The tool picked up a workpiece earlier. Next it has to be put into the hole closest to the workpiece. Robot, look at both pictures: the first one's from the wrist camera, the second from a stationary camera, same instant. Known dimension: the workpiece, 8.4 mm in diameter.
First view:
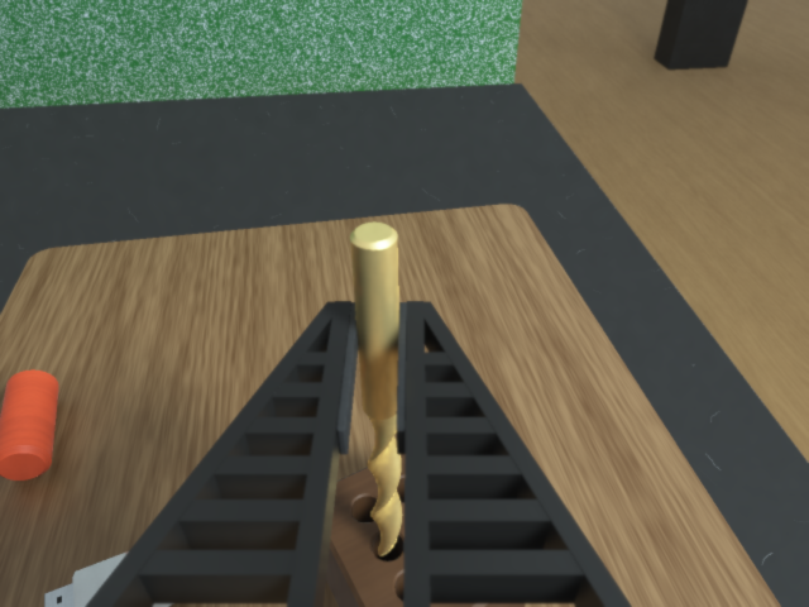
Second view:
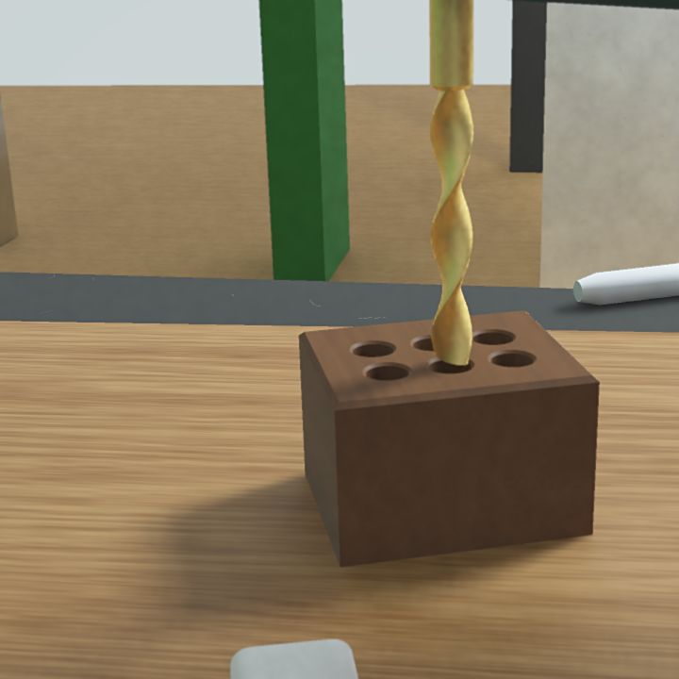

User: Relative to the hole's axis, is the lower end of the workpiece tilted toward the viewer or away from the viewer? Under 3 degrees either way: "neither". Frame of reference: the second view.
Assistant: neither

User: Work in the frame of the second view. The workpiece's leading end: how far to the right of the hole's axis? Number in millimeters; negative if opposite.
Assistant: 0.3
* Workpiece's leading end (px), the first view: (387, 543)
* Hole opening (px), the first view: (387, 544)
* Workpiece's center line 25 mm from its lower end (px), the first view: (385, 489)
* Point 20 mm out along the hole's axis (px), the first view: (386, 503)
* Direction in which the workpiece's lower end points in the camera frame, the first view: [0.00, 0.78, 0.63]
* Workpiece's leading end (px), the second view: (451, 359)
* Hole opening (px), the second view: (450, 364)
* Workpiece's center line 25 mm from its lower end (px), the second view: (451, 242)
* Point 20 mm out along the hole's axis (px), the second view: (450, 272)
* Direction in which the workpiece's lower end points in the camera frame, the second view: [0.03, 0.94, 0.35]
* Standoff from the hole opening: 1.2 mm
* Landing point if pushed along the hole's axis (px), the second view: (451, 364)
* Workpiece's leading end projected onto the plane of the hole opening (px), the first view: (387, 545)

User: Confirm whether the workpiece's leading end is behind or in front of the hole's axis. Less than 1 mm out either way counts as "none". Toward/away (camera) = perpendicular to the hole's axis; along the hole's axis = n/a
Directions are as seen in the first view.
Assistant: none

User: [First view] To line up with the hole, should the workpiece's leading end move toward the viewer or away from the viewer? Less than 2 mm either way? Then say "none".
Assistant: none
